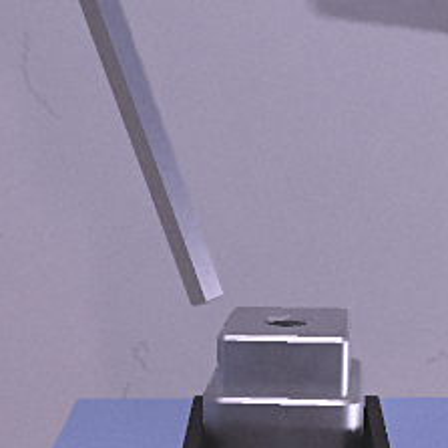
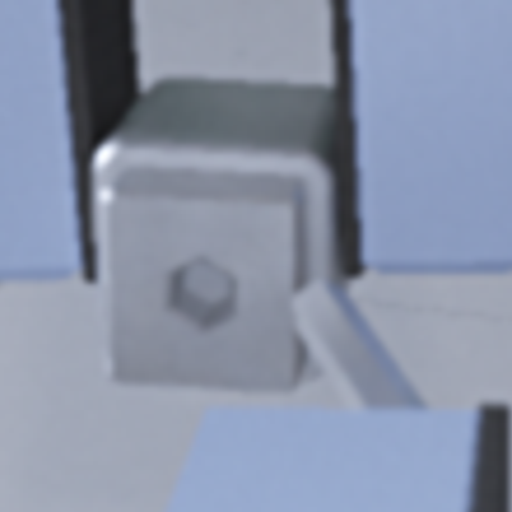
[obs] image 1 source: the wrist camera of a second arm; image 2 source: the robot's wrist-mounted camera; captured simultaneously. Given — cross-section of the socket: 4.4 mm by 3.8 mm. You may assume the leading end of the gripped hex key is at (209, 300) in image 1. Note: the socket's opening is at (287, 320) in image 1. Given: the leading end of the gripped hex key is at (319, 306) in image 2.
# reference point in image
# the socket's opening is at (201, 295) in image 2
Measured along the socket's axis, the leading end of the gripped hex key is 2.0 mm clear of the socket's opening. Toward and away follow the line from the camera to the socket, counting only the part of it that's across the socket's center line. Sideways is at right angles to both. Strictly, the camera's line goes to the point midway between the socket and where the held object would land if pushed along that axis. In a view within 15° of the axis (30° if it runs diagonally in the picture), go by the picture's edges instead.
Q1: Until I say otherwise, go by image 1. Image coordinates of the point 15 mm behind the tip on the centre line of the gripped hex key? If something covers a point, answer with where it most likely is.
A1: (154, 149)

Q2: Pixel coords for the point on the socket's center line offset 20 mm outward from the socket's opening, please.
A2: (289, 106)

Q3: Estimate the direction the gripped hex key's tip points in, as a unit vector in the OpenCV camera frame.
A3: [0.33, 0.90, 0.30]

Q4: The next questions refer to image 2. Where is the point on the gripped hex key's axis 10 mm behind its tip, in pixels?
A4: (358, 365)

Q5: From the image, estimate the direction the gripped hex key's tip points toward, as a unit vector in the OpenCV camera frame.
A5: [-0.32, -0.43, 0.84]

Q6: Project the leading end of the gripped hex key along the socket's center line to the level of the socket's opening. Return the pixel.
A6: (322, 295)

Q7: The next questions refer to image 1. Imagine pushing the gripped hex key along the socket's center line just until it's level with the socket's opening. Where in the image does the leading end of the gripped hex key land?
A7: (209, 320)

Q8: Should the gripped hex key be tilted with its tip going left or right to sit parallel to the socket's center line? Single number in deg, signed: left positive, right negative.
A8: 19

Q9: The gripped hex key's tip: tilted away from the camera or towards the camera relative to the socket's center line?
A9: Towards

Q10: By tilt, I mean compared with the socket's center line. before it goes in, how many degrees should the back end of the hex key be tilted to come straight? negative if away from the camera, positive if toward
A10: +3°
